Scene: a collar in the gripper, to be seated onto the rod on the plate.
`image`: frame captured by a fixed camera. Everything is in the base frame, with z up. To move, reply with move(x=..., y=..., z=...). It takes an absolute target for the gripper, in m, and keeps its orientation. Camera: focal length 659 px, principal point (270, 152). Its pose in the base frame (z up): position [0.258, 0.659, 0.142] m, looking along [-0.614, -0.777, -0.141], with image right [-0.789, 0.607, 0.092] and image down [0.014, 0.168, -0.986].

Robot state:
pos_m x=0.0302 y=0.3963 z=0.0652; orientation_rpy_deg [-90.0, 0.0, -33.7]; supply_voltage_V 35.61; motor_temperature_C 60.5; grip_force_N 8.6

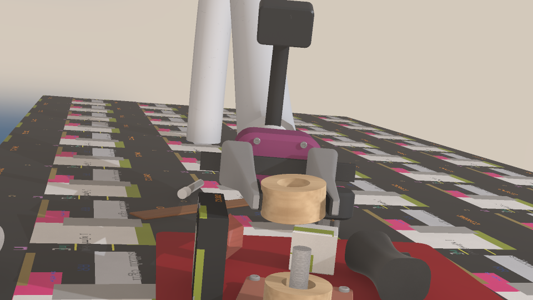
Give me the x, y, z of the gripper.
x=0.0302 y=0.3963 z=0.0652
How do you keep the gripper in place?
move(x=0.0302, y=0.3963, z=0.0652)
